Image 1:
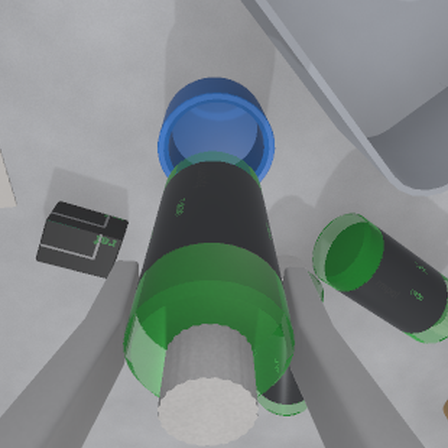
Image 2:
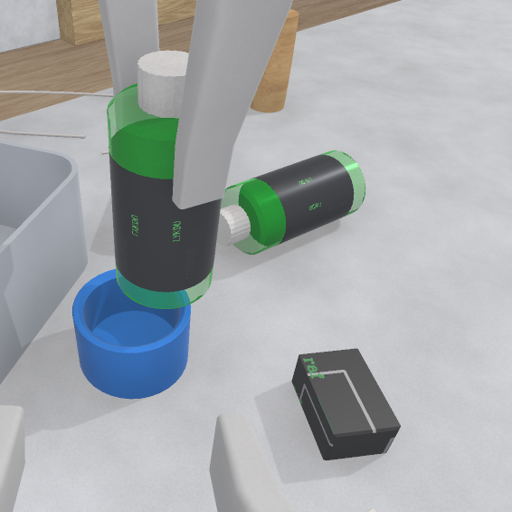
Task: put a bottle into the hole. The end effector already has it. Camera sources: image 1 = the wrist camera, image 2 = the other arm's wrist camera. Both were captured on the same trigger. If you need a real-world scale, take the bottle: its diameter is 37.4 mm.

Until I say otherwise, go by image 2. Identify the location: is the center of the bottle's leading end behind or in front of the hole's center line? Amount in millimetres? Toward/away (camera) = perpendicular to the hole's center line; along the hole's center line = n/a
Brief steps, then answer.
Image 2: leading end at [163, 276], hole at [131, 305]
Image 1: leading end at [213, 193], hole at [216, 150]
Let g be the gap along the axis, d the offset away from image 2's camera, and s the offset to the right in image 2
s ≈ 12.9 mm
In image 2 it looks 10.7 mm out along the axis: 0.7 g + 0.72 d - 0.03 s = 10.7
In image 1 it looks -3.1 mm across the axis (right is positive): 0.84 d - 0.54 s = -3.1
Solving: g = 11.1 mm, d = 4.6 mm
Answer: behind, 4.6 mm
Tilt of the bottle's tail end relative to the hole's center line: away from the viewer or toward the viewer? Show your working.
If it were straight, the bottle would be seen about 47° from end-on
It's seen about 45° from end-on
Its tail end leans 47 - 45 = 2° toward the viewer, so its leading end points away from the viewer
Answer: toward
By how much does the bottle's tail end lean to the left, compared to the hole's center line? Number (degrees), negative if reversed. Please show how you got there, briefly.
Leading end at [163, 276]
50 mm back along its center line: [167, 168]
If it were straight, that would be at [165, 164]
The difference has a component of 1.6 px to the right
At about 3.04 px/mm, that's 1.6 / 3.04 = 0.5 mm
Its tail end leans asin(0.5 / 50) = 1° that way, so its leading end points to the left
Answer: -1
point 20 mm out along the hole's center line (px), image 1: [219, 171]
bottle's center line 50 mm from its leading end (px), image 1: [211, 282]
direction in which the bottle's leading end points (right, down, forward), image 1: [-0.03, -0.36, 0.93]
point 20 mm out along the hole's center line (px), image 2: [130, 268]
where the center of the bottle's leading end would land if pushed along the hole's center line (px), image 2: [163, 296]
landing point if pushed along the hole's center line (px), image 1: [212, 180]
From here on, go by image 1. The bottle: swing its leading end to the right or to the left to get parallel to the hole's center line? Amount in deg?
left, 2°
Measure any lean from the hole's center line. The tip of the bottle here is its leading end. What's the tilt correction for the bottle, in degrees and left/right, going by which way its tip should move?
2° left
